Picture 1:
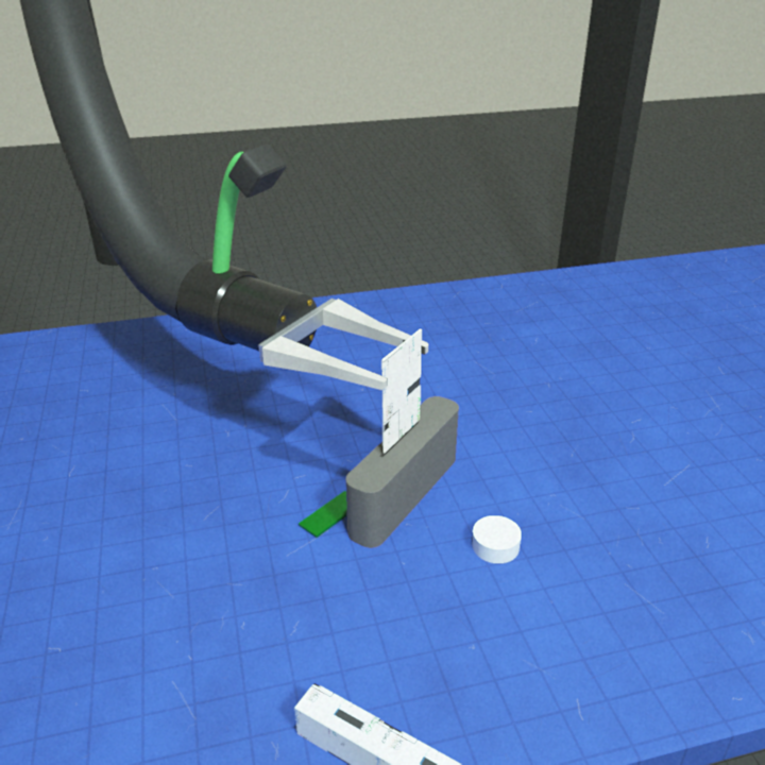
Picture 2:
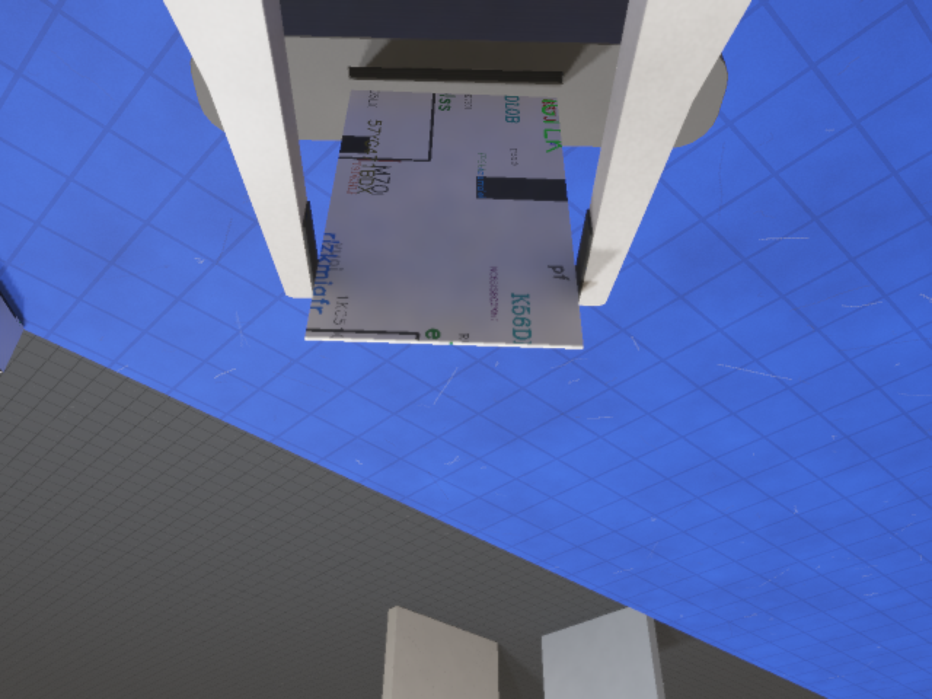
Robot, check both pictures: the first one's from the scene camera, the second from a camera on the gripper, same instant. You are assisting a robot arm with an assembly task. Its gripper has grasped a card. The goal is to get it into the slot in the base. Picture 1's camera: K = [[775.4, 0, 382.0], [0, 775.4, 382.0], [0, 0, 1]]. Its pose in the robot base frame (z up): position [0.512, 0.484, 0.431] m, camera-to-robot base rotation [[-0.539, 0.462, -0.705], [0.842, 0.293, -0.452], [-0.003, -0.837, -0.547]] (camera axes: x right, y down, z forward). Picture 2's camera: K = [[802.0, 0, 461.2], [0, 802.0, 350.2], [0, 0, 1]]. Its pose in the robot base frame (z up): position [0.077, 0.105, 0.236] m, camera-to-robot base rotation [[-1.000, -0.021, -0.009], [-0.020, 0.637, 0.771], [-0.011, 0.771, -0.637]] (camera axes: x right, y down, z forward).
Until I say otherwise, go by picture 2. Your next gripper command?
Move the card 3 mm toward the camera. Then slide it straight in.
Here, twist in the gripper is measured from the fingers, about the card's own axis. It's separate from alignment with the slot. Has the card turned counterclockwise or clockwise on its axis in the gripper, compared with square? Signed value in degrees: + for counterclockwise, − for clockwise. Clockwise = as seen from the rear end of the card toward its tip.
0
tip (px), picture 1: [402, 435]
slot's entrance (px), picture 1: [399, 438]
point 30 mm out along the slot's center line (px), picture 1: [399, 408]
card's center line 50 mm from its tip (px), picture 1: [402, 384]
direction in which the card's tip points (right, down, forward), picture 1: [0.01, 0.84, 0.55]
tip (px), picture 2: [454, 94]
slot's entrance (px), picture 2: [456, 75]
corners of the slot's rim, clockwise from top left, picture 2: [348, 67], [563, 72], [562, 83], [349, 78]
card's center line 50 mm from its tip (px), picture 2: [449, 220]
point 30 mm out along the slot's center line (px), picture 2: [454, 144]
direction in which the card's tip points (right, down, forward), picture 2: [0.02, -0.77, 0.64]
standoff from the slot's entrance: 4 mm
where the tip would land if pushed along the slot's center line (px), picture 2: [454, 85]
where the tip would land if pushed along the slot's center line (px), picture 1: [402, 439]
